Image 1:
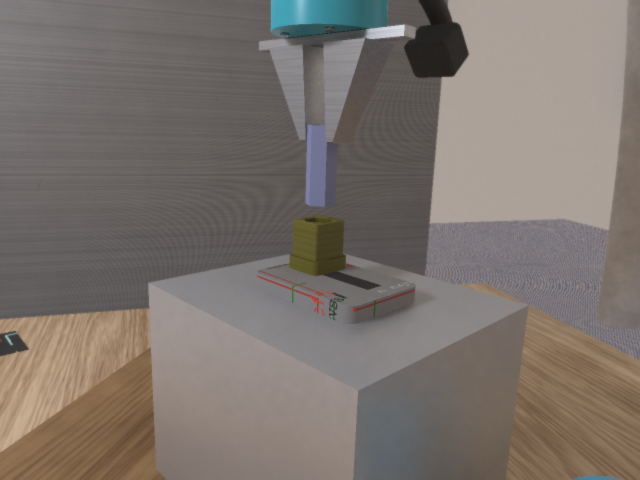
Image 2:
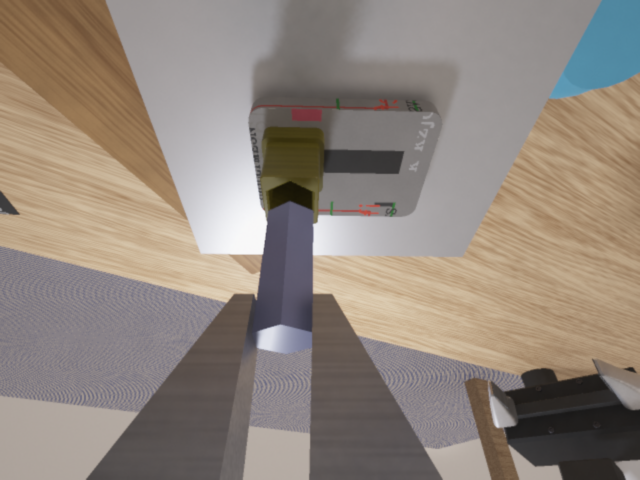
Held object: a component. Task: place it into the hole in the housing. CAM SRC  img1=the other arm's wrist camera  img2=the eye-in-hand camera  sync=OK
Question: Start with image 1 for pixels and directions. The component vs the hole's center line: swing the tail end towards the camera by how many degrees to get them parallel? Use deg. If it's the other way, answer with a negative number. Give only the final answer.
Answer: -0.9

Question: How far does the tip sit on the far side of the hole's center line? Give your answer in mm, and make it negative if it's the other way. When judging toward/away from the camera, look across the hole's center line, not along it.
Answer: -0.7

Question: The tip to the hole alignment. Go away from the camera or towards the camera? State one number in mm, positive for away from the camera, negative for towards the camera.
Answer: +0.7
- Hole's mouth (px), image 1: (319, 219)
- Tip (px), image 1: (320, 204)
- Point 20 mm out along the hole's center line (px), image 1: (320, 186)
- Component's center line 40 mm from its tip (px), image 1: (322, 135)
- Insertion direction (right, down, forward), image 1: [-0.03, 0.97, 0.23]
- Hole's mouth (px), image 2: (290, 202)
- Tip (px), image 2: (291, 220)
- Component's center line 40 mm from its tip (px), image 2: (285, 321)
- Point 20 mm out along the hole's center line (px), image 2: (287, 241)
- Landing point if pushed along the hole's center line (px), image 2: (292, 202)
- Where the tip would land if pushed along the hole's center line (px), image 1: (319, 219)
